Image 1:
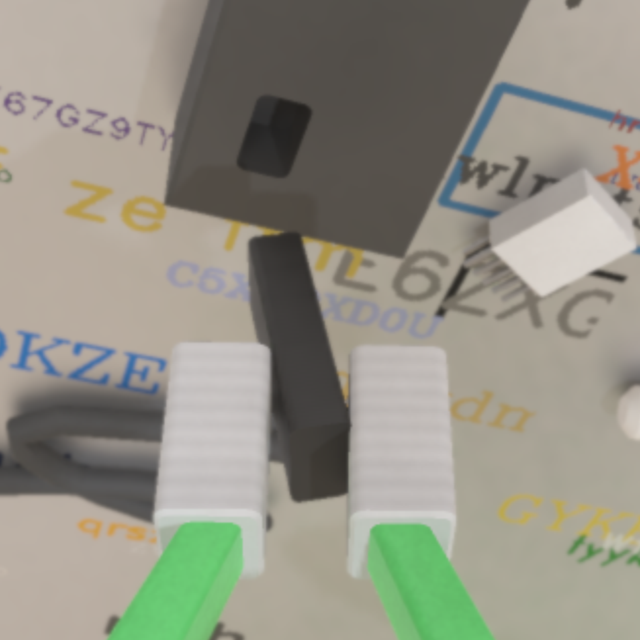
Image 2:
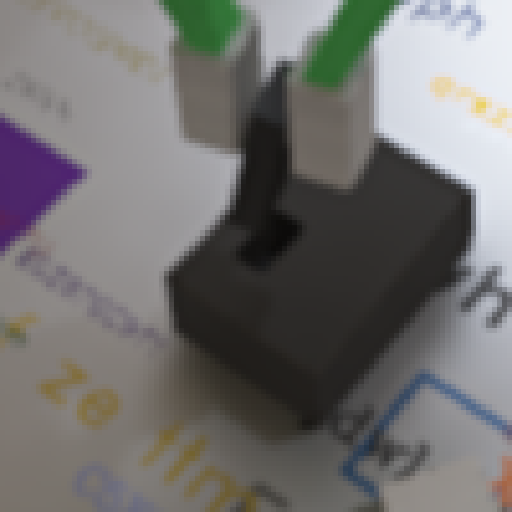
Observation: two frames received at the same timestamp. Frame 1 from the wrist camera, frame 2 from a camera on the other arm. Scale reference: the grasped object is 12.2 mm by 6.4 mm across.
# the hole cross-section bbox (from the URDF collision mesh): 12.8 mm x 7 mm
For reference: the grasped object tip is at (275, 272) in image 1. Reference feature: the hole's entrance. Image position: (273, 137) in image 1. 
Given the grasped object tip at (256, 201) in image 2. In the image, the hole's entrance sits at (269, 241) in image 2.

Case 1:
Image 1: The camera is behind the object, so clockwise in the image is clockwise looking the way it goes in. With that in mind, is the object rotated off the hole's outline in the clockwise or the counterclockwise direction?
It's rotated off in the counterclockwise direction.
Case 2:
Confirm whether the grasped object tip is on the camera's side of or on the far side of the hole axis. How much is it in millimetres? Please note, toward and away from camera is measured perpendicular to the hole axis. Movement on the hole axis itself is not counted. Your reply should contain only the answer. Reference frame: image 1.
Far side, 5.0 mm
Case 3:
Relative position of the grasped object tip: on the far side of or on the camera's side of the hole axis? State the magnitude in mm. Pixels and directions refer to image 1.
Far side, 5.0 mm
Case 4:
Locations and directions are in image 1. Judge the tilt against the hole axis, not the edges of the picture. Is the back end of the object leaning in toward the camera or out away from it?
toward
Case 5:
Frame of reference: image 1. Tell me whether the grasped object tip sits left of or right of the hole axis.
Right
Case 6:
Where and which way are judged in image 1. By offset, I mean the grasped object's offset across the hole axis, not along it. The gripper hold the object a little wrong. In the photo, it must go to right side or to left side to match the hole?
Left side
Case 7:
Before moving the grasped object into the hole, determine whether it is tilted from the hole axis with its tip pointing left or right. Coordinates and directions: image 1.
Left
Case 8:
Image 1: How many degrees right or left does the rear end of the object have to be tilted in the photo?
11° left.
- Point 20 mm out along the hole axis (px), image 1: (267, 250)
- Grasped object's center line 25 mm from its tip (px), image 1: (312, 429)
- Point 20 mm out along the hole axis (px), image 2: (263, 172)
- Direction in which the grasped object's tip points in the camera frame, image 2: [-0.16, 0.65, 0.74]
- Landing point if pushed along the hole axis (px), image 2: (262, 265)
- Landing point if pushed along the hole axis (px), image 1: (280, 168)
